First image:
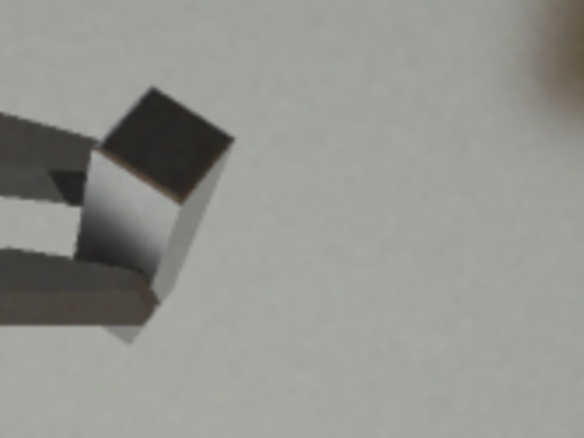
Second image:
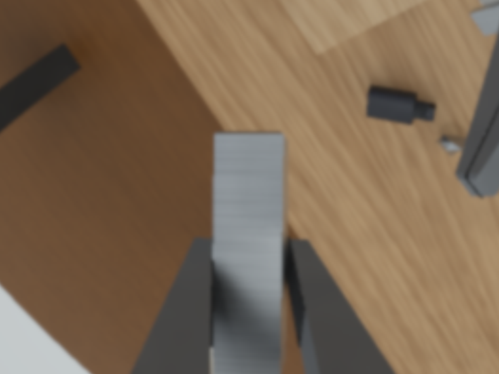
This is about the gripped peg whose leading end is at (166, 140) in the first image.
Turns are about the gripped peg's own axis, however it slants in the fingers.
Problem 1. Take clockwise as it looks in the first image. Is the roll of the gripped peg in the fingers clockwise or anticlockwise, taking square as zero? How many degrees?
clockwise, 12°
